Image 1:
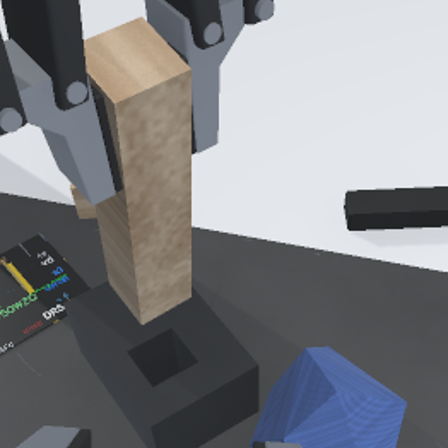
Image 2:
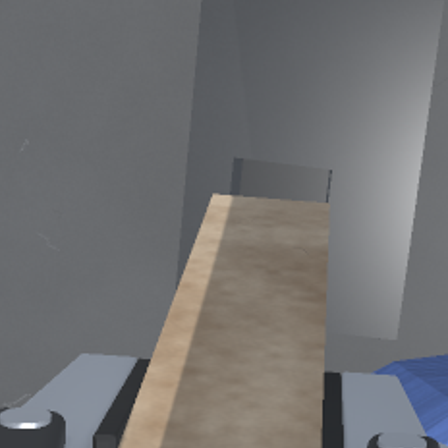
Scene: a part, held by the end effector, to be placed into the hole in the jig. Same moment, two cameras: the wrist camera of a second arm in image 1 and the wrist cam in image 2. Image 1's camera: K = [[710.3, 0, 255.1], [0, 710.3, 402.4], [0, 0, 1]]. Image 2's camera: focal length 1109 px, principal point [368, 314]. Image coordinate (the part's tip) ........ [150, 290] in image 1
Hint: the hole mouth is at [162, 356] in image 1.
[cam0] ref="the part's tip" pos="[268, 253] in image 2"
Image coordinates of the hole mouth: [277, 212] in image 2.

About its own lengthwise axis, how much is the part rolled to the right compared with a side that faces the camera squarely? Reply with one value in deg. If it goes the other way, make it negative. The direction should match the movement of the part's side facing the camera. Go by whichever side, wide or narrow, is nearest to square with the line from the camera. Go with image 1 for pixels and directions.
29

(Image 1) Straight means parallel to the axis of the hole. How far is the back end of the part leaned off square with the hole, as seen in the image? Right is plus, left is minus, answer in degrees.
4°

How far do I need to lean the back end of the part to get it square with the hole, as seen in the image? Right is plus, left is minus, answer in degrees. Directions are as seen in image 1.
-4°

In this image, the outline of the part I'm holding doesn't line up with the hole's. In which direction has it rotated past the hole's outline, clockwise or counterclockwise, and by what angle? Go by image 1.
Counterclockwise, 3°.

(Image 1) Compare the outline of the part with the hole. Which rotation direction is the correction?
Clockwise

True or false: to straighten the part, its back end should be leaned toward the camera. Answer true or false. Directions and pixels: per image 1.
false

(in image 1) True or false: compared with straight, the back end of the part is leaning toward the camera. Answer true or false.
true

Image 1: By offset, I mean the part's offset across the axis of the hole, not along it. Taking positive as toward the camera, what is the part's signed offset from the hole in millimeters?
+0.9 mm

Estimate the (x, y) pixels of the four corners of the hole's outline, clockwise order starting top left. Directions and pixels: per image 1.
[126, 351], [171, 327], [198, 362], [153, 387]

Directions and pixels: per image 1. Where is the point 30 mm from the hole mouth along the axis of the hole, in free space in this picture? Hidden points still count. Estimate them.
[152, 307]

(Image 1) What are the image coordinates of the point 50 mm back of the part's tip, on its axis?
[140, 188]

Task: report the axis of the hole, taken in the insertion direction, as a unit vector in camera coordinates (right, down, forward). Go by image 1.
[0.01, 0.53, 0.85]

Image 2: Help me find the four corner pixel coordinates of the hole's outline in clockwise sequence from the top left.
[233, 157], [332, 169], [320, 265], [223, 254]

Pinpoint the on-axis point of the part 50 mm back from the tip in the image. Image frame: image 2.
[245, 380]

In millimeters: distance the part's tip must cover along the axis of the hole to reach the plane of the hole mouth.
40.0 mm

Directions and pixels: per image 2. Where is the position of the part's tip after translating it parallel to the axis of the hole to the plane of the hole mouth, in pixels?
[278, 217]

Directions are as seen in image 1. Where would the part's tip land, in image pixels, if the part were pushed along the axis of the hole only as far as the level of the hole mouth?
[164, 358]
